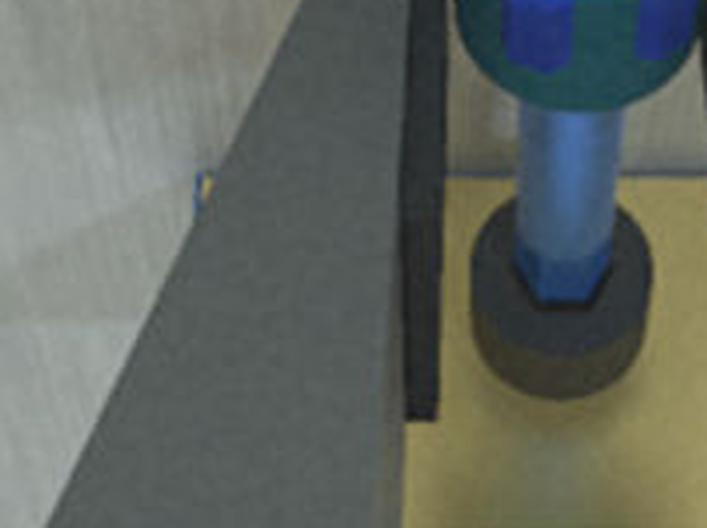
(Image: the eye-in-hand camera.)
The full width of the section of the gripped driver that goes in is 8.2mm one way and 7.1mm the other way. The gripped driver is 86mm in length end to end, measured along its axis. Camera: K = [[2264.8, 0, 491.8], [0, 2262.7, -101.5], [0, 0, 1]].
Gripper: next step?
It's lined up and straight, so push it straight in.
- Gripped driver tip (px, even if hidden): (561, 263)
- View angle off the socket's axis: 23 deg
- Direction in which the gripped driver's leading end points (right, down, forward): [0.00, 0.54, 0.84]
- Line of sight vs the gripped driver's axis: 24 deg
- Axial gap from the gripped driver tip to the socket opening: 1.1 mm
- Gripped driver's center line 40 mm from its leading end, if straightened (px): (576, 40)
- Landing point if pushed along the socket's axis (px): (561, 268)
